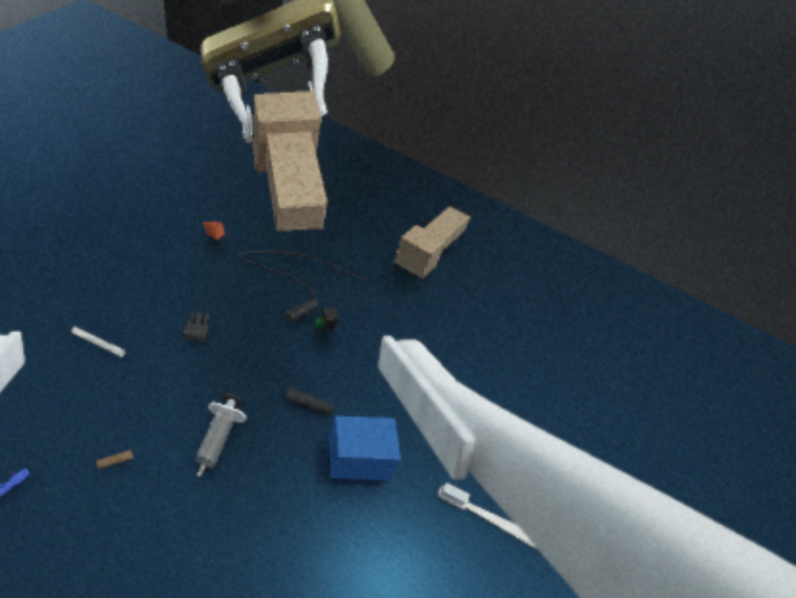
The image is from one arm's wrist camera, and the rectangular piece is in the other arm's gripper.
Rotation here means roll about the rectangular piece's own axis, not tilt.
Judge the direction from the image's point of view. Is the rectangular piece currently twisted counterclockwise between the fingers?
no

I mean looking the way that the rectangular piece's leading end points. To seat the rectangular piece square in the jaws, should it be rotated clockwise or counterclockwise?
clockwise

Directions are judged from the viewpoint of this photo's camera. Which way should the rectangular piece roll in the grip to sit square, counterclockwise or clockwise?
counterclockwise
